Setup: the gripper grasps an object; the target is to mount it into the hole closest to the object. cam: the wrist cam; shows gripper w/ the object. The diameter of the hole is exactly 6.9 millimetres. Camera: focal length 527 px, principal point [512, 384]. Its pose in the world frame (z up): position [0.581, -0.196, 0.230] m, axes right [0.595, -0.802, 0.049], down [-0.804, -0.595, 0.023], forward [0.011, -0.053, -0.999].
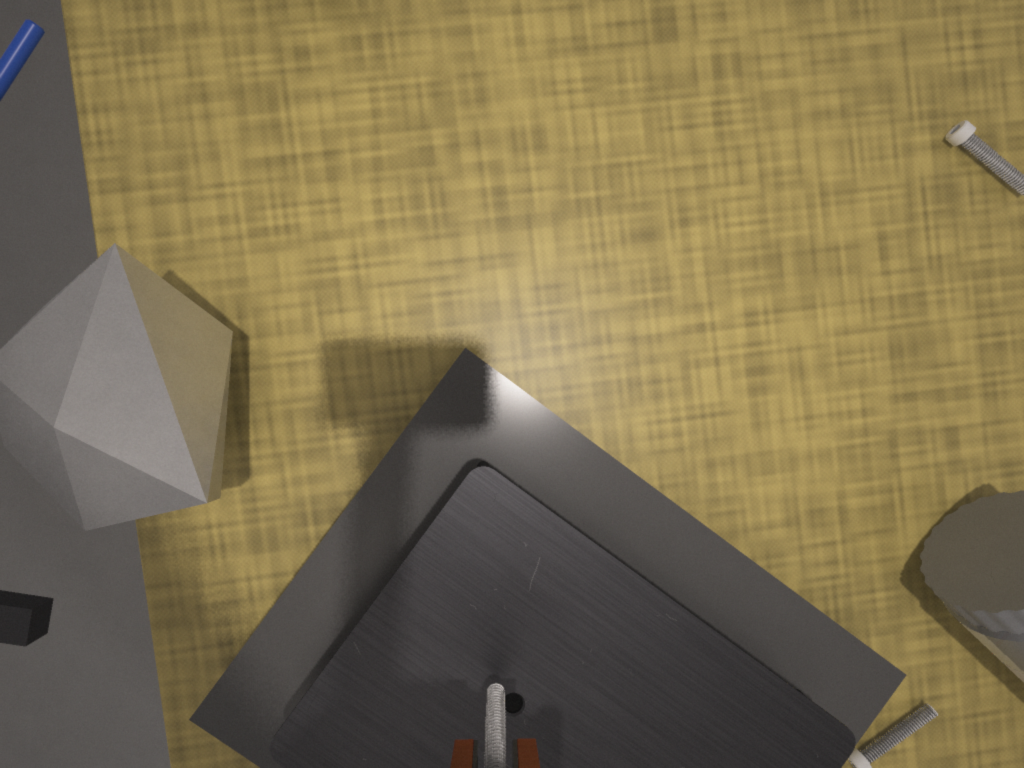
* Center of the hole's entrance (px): [513, 704]
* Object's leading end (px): [495, 691]
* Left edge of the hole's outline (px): [502, 705]
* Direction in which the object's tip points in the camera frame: [-0.03, -0.07, 1.00]
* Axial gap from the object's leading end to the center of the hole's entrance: 7 mm
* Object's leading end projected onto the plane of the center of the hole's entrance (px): [495, 679]
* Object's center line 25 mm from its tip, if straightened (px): [497, 746]
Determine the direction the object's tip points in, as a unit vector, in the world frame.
[0.05, 0.01, -1.00]
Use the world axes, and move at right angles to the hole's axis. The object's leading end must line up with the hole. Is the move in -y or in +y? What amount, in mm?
-y, 10 mm
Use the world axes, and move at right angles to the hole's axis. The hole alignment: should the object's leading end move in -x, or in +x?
-x
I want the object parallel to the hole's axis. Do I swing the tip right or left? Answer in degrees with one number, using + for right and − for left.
-1
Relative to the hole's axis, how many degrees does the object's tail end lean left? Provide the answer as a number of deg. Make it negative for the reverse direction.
1
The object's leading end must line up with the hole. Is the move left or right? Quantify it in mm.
Right, 5 mm
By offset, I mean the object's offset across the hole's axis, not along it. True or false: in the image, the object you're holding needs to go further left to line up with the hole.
False
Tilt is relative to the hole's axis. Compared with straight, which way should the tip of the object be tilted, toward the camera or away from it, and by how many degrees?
Away from the camera, 3°
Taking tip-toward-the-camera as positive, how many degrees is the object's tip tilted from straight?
3 degrees
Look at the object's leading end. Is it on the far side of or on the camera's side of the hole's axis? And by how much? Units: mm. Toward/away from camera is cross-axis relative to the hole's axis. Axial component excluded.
Camera's side, 9 mm
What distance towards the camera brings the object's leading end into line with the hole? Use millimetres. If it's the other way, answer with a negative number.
-9
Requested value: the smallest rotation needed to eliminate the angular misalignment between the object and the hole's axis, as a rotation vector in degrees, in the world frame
[-1, 3, 0]
